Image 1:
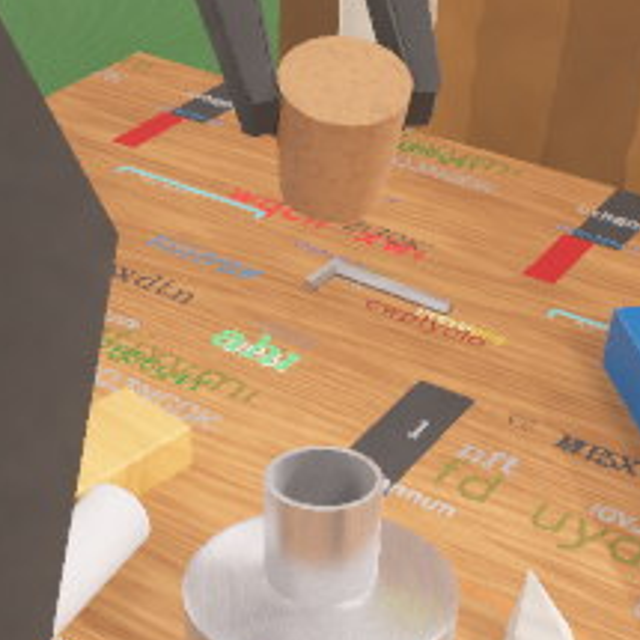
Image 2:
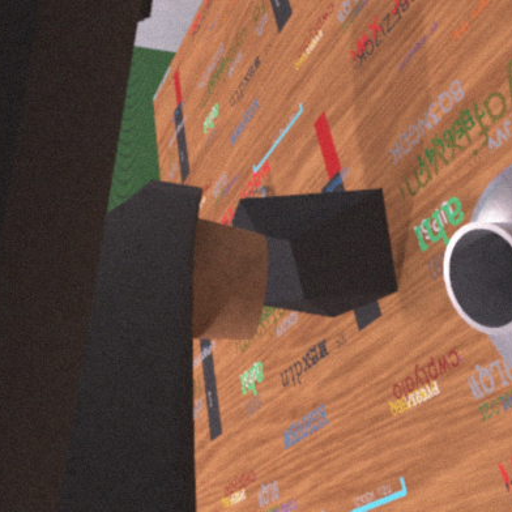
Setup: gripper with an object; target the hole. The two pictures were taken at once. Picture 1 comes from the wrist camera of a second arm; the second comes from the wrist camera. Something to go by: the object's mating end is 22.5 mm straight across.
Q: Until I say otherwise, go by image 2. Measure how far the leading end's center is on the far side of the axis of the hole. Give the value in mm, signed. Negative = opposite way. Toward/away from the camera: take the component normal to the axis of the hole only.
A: 0
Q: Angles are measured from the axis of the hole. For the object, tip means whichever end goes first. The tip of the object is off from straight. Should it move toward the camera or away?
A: away
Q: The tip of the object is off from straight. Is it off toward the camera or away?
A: toward
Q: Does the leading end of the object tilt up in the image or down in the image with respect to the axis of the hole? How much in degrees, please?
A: 10° down
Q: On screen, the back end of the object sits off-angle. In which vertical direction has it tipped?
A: Up
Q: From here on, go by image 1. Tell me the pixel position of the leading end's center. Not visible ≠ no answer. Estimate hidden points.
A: (331, 185)
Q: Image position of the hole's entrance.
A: (323, 476)
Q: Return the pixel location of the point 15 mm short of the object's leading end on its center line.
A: (339, 124)
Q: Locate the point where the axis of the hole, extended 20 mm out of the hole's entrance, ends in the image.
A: (325, 398)
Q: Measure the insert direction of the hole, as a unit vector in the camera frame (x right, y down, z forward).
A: [0.00, 0.83, 0.56]
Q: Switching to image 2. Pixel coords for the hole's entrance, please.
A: (484, 276)
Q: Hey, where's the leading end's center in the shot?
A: (256, 285)
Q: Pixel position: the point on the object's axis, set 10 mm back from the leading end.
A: (207, 278)
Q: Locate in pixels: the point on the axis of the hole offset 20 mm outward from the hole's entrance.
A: (426, 279)
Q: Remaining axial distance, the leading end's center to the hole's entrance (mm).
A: 67 mm
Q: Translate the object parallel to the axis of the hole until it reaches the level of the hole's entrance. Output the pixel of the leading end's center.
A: (484, 275)
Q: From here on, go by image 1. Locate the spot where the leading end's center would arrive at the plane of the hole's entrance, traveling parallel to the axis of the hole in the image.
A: (322, 477)
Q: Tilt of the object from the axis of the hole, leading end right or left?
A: left
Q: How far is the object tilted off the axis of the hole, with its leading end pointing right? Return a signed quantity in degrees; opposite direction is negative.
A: -4
